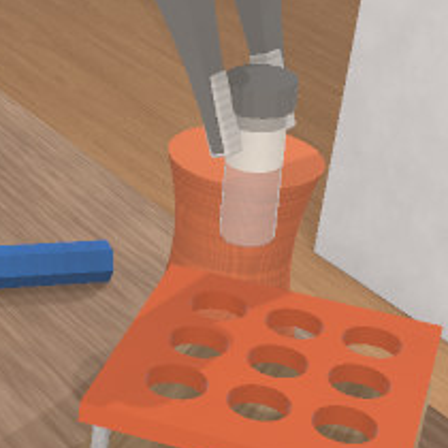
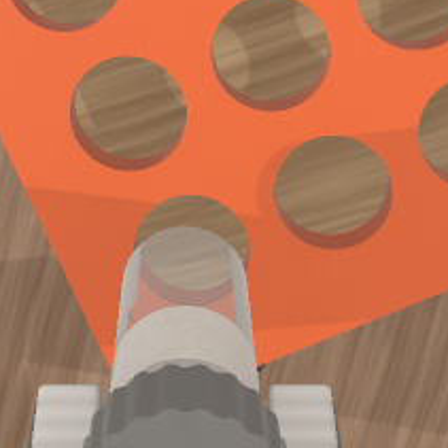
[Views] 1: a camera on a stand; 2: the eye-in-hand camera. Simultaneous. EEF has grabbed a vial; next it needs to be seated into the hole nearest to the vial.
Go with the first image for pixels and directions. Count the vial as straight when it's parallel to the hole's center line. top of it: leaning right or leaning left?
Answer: left
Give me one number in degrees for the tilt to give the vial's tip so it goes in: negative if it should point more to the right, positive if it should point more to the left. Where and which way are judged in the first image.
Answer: +3°
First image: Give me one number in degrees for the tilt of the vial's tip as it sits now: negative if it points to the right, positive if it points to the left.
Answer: -3°
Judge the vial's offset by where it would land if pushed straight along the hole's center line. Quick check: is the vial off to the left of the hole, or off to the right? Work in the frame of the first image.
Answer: It's off to the right.
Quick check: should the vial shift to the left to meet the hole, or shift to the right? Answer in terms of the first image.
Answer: It should shift to the left.
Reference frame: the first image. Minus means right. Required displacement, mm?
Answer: 5.2 mm
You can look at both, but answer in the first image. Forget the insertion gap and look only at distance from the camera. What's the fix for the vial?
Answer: Move it away from the camera.
